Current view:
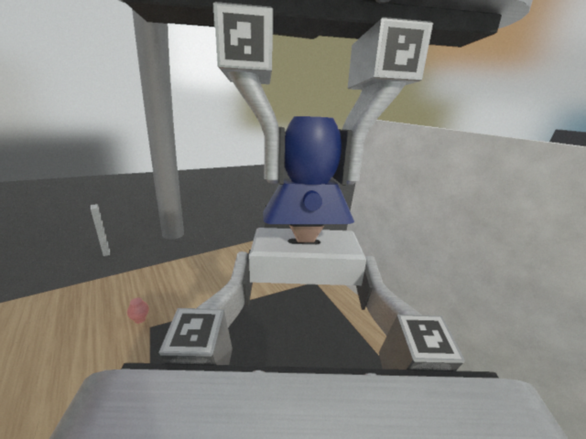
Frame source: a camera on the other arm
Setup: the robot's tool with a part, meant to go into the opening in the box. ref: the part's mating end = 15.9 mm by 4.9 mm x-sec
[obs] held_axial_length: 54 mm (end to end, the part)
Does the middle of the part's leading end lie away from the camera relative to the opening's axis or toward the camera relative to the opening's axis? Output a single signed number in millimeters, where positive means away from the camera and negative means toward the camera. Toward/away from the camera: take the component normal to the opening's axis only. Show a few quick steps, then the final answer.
Tip at (305, 240), opening at (304, 241)
Gap along the axis ≈ 4.3 mm
Pushed straight in, it lands at (305, 248)
Its miss has a component of 7.1 px toward the camera
Scale that way ≈ 1.04 px/mm
Offset = 7.1 / 1.04 = 6.8 mm
Final answer: -6.8

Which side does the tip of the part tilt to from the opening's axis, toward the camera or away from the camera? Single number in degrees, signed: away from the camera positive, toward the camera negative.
-5

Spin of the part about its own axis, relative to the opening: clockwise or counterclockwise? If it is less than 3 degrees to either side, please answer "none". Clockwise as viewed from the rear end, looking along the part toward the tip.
Counterclockwise
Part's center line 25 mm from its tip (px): (309, 188)
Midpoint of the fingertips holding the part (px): (309, 180)
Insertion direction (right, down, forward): [-0.04, 0.91, 0.42]
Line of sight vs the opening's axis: 60 degrees
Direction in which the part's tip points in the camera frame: [-0.04, 0.94, 0.35]
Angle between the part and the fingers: 0 degrees
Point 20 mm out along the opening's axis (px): (306, 204)
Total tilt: 5 degrees
